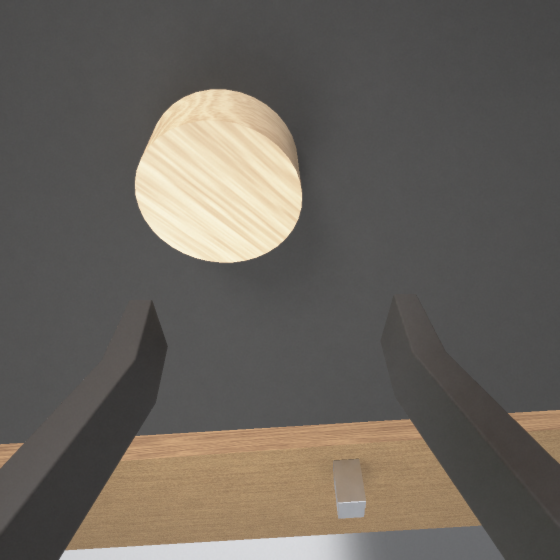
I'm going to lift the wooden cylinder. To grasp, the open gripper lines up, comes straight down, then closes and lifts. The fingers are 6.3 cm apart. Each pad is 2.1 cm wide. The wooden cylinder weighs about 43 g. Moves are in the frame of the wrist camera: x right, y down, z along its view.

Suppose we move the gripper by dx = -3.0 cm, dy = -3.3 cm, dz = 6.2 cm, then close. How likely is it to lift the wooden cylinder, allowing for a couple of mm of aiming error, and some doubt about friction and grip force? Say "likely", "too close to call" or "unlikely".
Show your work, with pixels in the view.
Open fingertips: [133, 232] and [279, 230]
Their height above the table: 1.0 cm
Way in: a finger hits the wooden cylinder at [279, 234].
Answer: unlikely

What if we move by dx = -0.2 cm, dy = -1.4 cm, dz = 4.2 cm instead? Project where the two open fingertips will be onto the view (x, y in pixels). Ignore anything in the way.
[188, 276] and [352, 272]

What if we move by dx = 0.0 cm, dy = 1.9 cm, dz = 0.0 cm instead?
[160, 393] and [386, 387]
